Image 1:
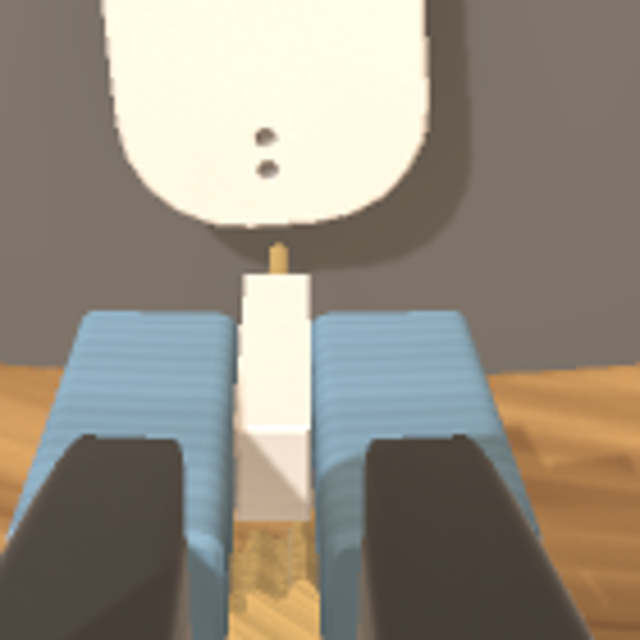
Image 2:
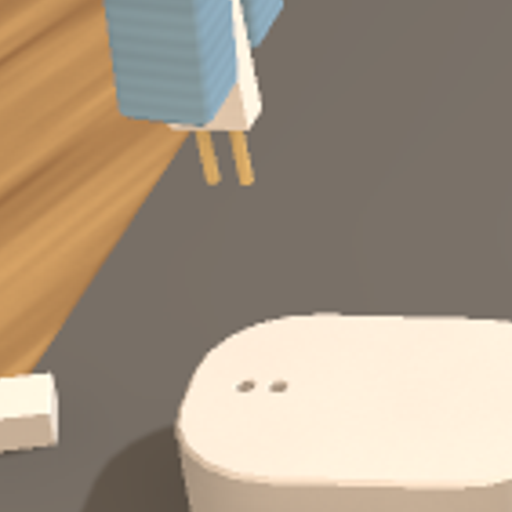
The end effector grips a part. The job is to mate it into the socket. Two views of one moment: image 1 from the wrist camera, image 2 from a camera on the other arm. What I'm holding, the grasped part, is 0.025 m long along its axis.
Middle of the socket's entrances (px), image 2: (261, 385)
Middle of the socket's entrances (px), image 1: (267, 155)
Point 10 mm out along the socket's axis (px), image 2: (249, 310)
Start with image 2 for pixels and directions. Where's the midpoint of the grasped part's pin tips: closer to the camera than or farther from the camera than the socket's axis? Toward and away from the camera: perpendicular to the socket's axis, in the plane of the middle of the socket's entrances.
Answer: Closer
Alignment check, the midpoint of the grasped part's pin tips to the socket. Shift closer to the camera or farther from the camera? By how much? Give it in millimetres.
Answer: 1.4 mm farther
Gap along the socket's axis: 26.7 mm
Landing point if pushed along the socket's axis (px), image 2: (264, 393)
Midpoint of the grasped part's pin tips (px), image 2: (230, 181)
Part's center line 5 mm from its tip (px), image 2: (220, 137)
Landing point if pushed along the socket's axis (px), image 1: (279, 148)
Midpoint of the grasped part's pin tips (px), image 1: (278, 270)
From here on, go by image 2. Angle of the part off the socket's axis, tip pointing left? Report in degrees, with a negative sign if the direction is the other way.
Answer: -3.0
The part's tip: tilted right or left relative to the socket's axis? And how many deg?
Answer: 3.0° right
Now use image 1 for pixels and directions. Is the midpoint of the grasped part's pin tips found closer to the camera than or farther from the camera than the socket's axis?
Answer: Closer
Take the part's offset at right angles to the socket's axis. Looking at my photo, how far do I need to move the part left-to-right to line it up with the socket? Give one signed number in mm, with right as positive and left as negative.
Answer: -1.2 mm
